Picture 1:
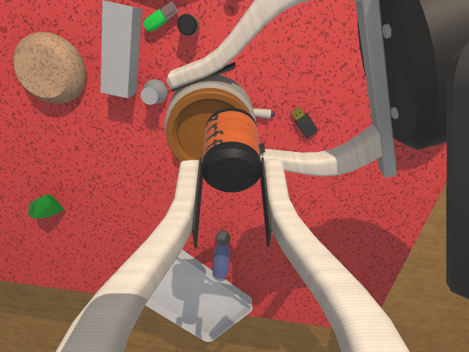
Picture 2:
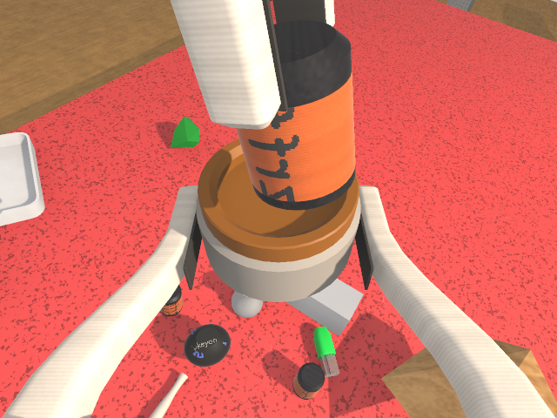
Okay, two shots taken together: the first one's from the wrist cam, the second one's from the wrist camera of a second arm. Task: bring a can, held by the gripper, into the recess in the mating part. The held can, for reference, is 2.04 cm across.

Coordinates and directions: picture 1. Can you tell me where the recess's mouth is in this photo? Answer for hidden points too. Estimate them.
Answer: (210, 135)
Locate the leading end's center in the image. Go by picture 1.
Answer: (231, 127)
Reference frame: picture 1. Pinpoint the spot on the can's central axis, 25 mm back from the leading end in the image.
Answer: (231, 170)
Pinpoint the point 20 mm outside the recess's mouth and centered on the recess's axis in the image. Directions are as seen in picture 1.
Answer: (210, 157)
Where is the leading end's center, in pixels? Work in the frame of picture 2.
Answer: (304, 181)
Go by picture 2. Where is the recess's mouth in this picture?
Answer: (278, 181)
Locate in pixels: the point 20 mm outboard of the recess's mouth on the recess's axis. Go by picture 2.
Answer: (278, 112)
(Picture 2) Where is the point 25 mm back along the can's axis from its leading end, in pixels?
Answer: (284, 59)
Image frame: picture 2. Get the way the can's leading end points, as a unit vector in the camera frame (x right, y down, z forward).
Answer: [0.17, 0.71, 0.69]
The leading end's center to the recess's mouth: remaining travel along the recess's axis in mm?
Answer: 12 mm
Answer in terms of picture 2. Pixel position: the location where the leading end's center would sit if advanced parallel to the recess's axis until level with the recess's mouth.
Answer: (301, 216)
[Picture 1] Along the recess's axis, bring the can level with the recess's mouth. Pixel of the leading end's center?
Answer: (230, 116)
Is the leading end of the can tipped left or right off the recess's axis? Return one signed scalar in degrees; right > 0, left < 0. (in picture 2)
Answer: 10
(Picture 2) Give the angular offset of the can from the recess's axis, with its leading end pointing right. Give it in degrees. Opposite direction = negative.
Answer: 10
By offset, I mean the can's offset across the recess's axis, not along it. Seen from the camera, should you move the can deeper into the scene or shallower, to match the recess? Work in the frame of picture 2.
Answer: Deeper
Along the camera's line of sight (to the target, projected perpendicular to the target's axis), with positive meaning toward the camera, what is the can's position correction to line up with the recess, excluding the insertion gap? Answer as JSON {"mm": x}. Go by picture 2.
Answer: {"mm": -11}
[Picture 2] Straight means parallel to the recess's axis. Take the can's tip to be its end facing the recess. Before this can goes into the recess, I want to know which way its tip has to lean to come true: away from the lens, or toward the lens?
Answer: Away from the lens
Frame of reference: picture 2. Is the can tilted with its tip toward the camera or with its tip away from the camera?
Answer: It's tilted 6° with its tip toward the camera.
